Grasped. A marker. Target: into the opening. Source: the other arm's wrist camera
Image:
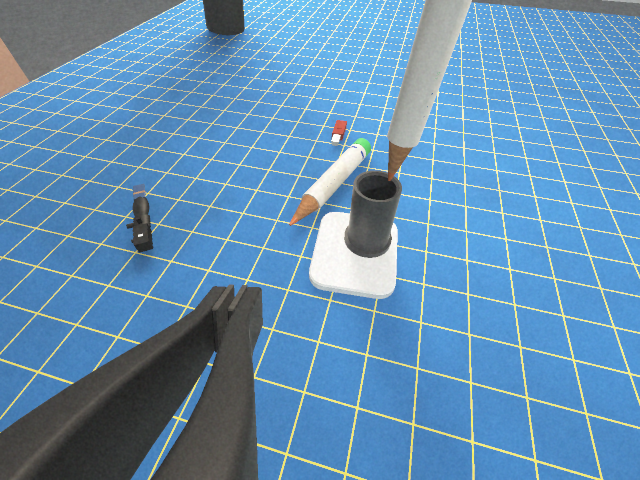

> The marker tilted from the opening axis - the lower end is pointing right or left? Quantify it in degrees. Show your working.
Lower end at (389, 180)
50 mm back along its center line: (418, 90)
If it were straight, that would be at (409, 90)
The difference has a component of 9.5 px right
At about 2.34 px/mm, that's 9.5 / 2.34 = 4.1 mm
Its back end leans asin(4.1 / 50) = 5° that way, so its lower end points left
Answer: left, 5°
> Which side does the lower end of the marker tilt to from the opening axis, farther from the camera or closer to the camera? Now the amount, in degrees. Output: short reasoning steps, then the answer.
If it were straight, the marker would be seen about 52° from end-on
It's seen about 54° from end-on
Its back end leans 54 - 52 = 2° farther from the camera, so its lower end points closer to the camera
Answer: closer, 2°
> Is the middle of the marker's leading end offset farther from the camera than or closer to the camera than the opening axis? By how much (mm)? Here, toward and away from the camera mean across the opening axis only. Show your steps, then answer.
Lower end at (389, 180), opening at (377, 185)
Gap along the axis ≈ 2.7 mm
Pushed straight in, it lands at (388, 184)
Its miss has a component of 3.2 px farther from the camera
Scale that way ≈ 1.15 px/mm
Offset = 3.2 / 1.15 = 2.8 mm
Answer: farther, 2.8 mm
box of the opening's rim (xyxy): [358, 173, 396, 198]
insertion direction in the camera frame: [-0.01, 0.65, 0.76]
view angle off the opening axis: 51°
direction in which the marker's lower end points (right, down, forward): [-0.10, 0.65, 0.75]
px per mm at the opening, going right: 1.8
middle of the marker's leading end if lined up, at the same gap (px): (378, 181)
